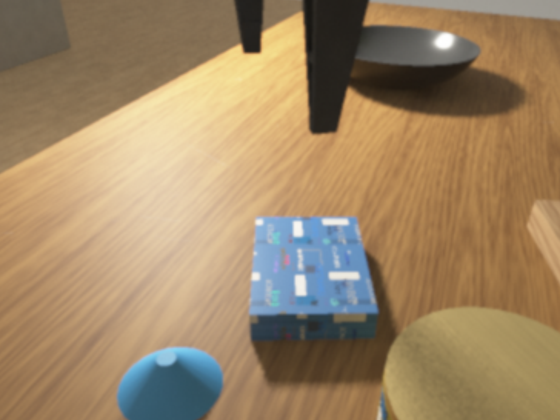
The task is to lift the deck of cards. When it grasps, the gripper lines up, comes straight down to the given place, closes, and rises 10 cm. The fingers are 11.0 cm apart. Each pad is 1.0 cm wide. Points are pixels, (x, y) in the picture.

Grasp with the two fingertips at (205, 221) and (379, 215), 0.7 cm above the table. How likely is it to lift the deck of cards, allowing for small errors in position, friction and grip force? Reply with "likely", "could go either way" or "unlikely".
unlikely
